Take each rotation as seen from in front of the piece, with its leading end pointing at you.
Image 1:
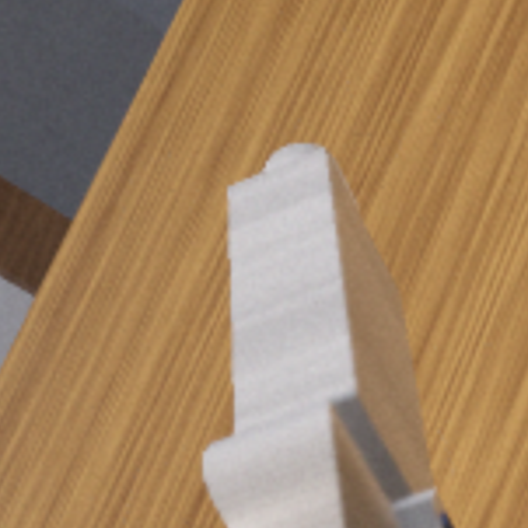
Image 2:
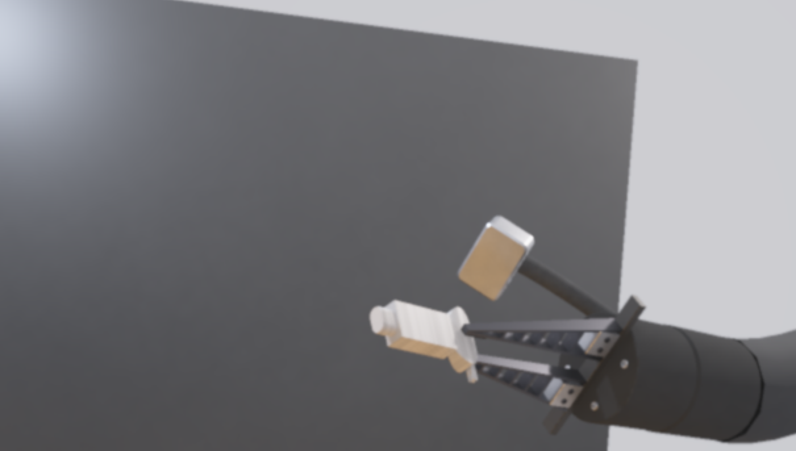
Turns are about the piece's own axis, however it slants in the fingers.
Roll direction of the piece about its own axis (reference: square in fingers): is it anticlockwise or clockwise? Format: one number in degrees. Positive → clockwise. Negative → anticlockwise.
22.1

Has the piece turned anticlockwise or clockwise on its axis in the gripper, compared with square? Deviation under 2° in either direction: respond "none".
Clockwise
